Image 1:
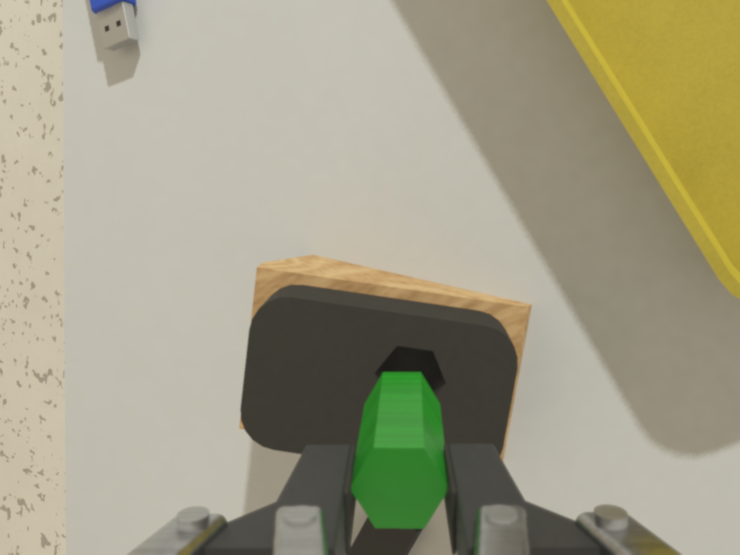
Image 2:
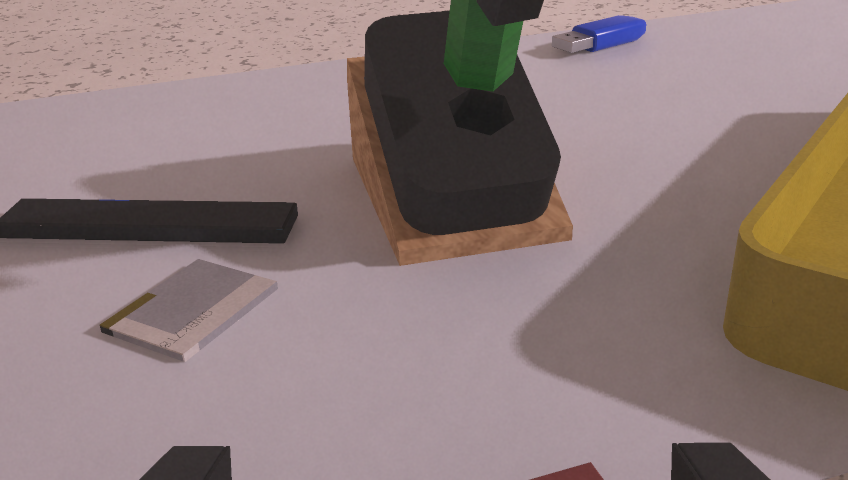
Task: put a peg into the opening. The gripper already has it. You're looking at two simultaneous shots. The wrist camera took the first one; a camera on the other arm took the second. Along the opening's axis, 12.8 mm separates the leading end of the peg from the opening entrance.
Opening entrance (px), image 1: [410, 378]
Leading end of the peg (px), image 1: [402, 403]
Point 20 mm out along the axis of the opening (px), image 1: [410, 408]
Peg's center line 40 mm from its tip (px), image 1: [399, 487]
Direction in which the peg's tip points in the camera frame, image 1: [0.04, -0.18, 0.98]
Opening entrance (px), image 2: [481, 110]
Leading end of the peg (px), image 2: [478, 68]
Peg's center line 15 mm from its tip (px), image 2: [486, 17]
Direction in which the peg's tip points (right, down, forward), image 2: [-0.07, 0.61, 0.79]
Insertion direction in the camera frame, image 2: [-0.07, 0.61, 0.79]
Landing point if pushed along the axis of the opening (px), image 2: [472, 107]
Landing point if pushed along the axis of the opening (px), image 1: [402, 384]
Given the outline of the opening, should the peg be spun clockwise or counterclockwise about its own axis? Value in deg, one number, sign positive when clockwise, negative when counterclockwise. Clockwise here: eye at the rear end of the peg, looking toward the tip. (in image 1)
9
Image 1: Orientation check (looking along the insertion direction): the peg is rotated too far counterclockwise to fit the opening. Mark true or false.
True
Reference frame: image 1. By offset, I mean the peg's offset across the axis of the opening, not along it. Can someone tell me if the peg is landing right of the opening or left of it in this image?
It's landing left of it.
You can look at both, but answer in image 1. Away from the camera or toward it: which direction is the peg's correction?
Toward the camera.
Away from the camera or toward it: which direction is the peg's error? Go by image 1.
Away from the camera.
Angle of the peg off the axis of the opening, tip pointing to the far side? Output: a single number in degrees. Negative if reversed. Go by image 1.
0
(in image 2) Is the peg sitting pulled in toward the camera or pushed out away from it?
Pushed out away from the camera, 0.7 mm.
